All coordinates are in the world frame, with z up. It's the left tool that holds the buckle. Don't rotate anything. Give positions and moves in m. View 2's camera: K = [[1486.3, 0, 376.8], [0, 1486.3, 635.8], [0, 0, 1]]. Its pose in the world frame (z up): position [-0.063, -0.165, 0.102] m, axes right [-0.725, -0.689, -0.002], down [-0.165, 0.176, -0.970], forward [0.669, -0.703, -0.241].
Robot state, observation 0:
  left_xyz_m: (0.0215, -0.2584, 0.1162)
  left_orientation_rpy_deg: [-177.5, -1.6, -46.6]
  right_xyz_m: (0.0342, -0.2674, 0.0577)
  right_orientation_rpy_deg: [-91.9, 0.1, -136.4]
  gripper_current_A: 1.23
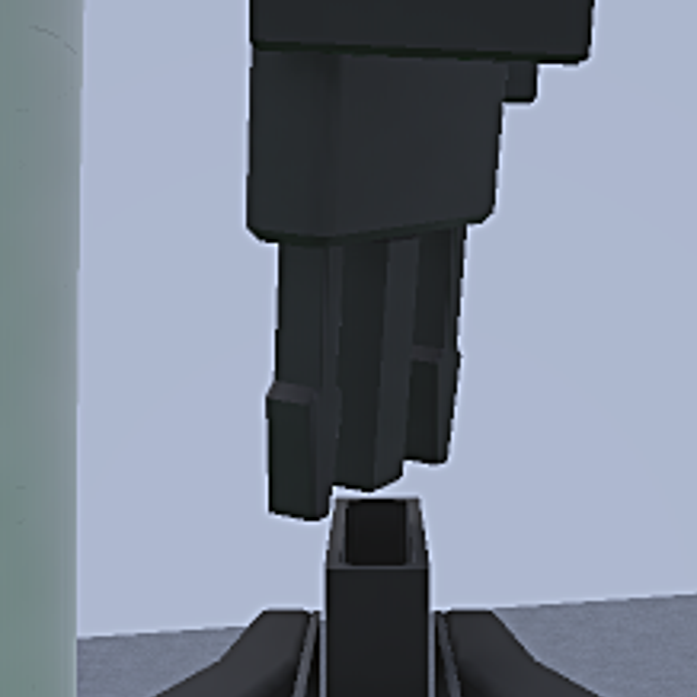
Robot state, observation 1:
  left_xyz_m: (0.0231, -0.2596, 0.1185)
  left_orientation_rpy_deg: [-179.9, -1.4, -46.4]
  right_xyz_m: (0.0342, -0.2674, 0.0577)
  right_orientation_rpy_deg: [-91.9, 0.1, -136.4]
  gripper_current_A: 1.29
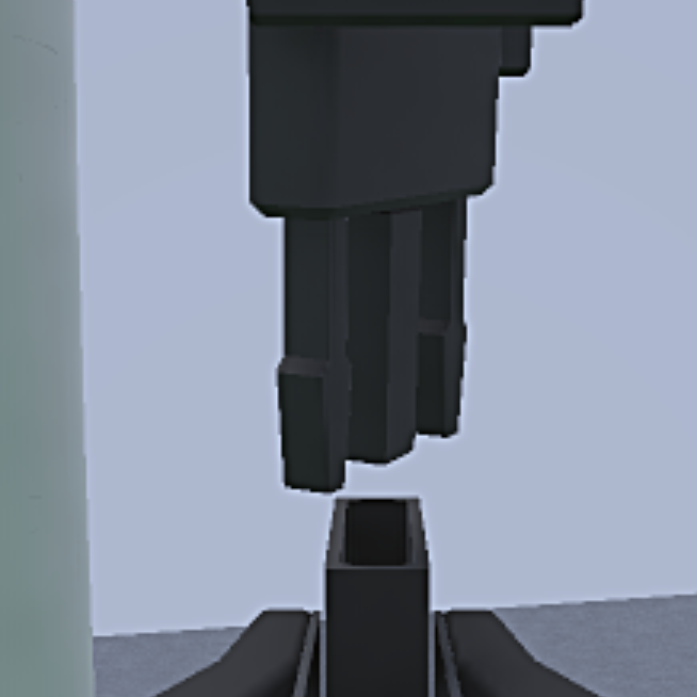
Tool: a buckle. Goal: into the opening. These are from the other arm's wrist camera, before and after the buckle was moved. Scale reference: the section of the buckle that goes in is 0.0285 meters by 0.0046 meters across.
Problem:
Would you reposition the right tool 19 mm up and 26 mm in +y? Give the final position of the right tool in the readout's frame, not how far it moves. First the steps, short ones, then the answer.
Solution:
Now at (0.0342, -0.2674, 0.0577)
Move by (0.0000, 0.0260, 0.0190)
x: 0.0342 + 0.0000 = 0.0342
y: -0.2674 + 0.0260 = -0.2414
z: 0.0577 + 0.0190 = 0.0767
So: (0.0342, -0.2414, 0.0767)
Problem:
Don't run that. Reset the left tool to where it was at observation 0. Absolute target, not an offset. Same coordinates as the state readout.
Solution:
(0.0215, -0.2584, 0.1162)
